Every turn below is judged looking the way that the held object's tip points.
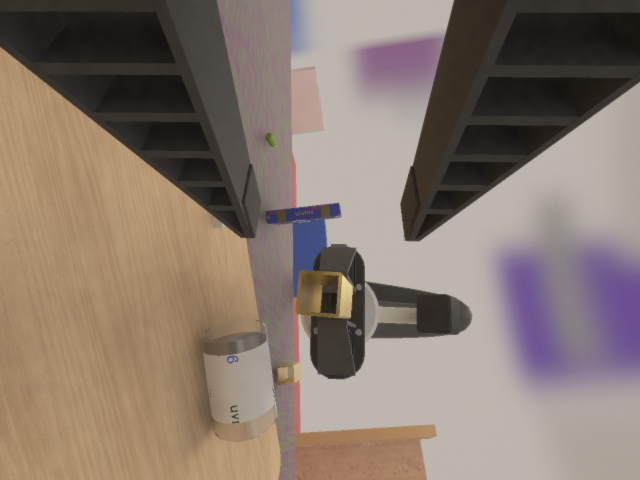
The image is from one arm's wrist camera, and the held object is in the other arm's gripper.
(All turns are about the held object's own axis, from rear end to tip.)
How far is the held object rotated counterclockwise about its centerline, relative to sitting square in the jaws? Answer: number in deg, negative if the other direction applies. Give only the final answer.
3.4
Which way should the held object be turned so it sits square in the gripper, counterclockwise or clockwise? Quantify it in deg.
3.4 degrees clockwise
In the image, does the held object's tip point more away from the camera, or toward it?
Toward
